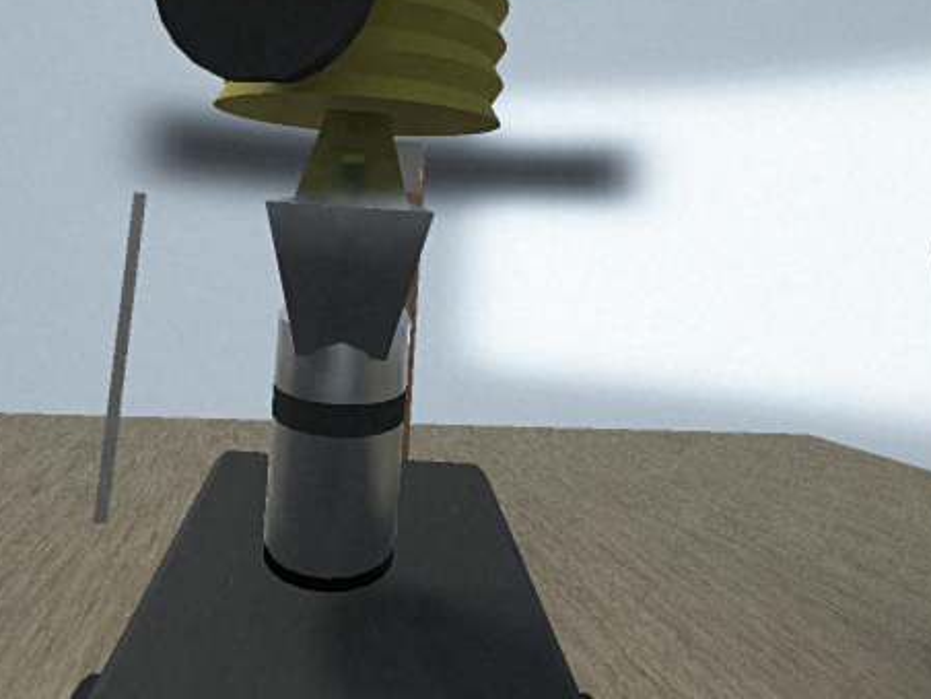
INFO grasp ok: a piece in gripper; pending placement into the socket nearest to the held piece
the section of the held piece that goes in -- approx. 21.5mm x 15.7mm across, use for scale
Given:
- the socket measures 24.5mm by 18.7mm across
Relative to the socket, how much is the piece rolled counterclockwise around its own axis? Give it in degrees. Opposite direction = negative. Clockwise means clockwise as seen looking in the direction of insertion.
0
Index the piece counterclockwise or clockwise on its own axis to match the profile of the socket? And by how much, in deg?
0°
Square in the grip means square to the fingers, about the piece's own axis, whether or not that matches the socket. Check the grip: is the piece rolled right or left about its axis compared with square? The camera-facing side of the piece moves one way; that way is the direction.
right
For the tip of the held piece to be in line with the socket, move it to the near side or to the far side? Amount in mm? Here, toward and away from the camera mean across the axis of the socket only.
15.6 mm to the far side
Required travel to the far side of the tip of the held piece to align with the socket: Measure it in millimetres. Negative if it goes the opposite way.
+15.6
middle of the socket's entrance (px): x=330, y=539
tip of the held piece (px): x=331, y=526
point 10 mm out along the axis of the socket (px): x=334, y=472
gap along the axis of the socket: 10.5 mm
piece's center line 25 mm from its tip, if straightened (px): x=344, y=325
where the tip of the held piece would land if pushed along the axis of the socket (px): x=325, y=610
